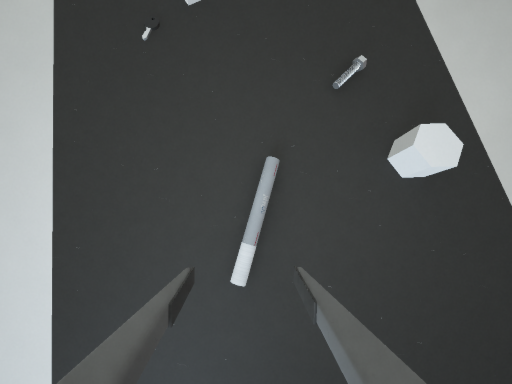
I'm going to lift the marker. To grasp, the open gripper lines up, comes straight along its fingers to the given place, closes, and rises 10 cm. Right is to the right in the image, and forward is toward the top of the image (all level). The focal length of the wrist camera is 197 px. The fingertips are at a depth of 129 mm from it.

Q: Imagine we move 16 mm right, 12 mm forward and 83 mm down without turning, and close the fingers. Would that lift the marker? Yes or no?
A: Yes
